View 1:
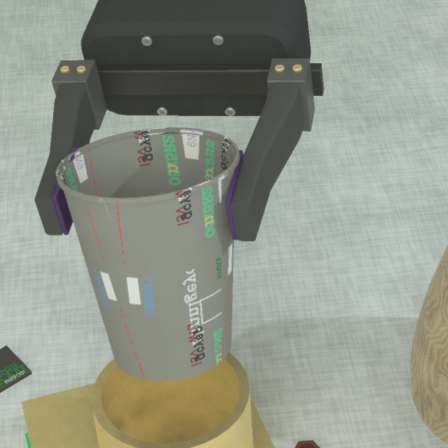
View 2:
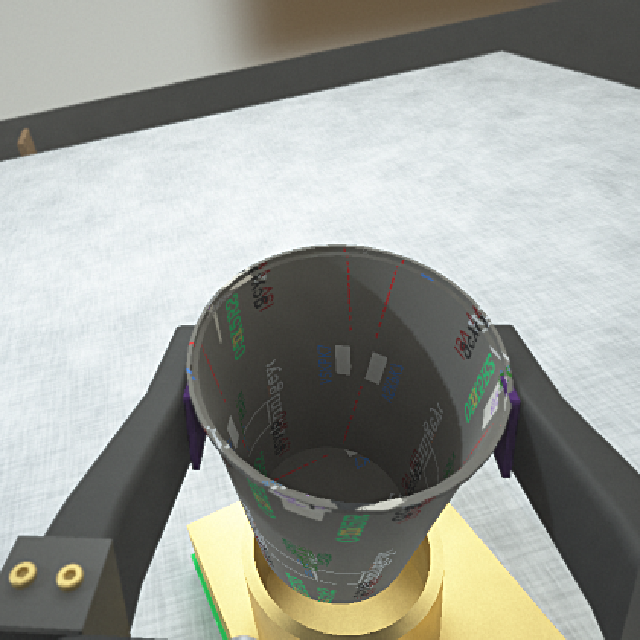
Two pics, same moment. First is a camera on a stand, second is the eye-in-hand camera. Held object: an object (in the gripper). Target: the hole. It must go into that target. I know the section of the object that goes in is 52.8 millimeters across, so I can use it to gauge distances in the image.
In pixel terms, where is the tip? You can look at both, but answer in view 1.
(172, 348)
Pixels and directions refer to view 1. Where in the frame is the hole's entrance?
(170, 391)
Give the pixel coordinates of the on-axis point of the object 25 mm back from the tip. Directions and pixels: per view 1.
(166, 299)
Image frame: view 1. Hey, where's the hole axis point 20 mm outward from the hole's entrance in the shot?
(166, 358)
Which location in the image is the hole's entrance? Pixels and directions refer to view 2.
(339, 542)
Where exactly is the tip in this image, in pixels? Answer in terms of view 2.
(331, 517)
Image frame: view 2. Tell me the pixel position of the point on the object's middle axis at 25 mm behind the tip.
(334, 482)
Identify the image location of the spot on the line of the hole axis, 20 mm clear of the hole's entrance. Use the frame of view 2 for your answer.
(336, 507)
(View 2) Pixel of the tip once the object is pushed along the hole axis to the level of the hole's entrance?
(335, 555)
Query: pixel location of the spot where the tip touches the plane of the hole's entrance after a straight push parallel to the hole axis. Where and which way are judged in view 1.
(176, 383)
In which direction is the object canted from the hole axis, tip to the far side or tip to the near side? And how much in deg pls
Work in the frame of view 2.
10.8° to the far side
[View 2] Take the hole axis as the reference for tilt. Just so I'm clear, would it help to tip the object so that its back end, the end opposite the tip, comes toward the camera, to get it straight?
No
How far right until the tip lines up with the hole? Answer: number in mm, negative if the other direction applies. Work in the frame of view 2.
1.9
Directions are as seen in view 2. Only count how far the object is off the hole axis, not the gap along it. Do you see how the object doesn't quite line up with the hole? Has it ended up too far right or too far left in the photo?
It's ended up too far left.
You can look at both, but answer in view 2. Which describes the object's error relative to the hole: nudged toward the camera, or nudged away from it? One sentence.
It's nudged toward the camera.
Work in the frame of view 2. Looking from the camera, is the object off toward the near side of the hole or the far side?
Near side
